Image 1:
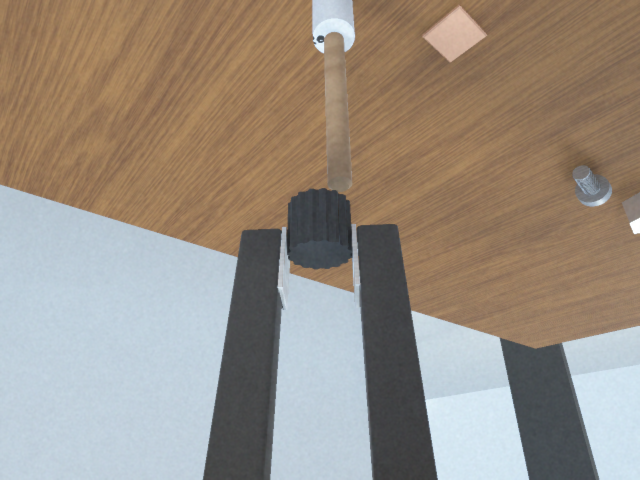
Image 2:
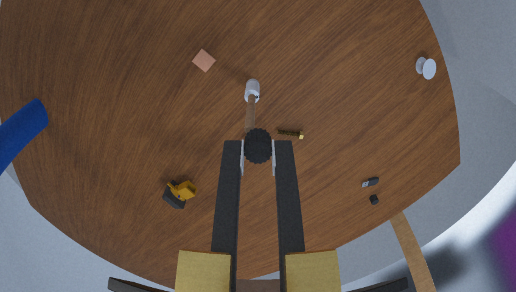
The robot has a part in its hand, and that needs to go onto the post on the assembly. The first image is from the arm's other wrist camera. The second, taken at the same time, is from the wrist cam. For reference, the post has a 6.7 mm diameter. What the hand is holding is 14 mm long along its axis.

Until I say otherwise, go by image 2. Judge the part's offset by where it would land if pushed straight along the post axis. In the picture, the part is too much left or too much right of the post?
Too much right

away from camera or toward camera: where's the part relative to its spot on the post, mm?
away from camera, 1.6 mm

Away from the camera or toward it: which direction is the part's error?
Away from the camera.
